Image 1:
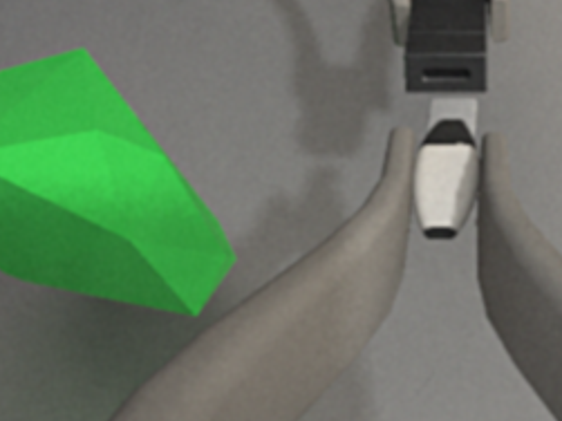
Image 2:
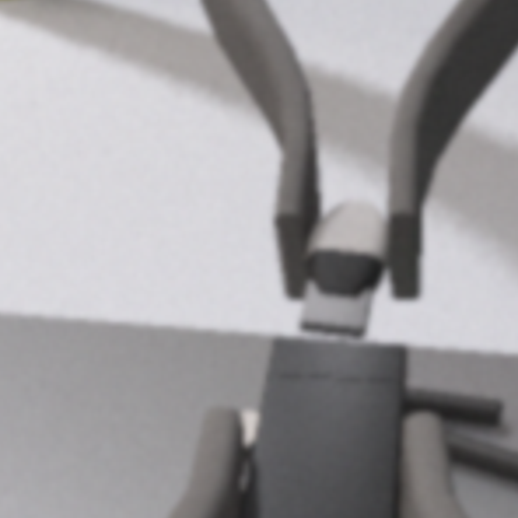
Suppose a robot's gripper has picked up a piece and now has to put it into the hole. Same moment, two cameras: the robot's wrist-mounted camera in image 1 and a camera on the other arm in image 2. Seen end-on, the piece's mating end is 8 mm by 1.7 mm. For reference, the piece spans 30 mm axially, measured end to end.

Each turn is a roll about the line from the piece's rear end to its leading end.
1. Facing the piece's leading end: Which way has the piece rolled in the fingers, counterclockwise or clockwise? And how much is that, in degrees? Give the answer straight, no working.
7° clockwise
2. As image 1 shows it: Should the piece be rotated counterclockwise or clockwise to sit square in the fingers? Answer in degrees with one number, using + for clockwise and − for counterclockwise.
7
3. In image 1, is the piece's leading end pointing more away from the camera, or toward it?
Away
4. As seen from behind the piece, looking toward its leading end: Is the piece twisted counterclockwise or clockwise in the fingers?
Counterclockwise
